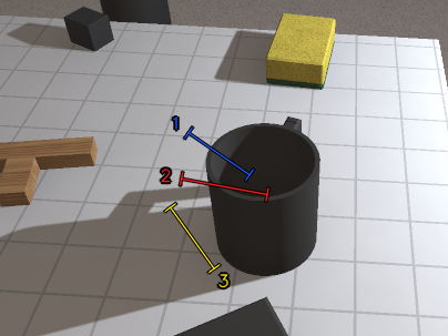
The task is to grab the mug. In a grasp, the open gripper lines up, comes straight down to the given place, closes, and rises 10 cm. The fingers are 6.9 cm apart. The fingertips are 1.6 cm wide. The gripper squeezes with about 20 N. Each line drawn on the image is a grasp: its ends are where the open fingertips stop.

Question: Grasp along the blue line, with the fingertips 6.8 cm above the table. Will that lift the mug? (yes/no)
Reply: yes
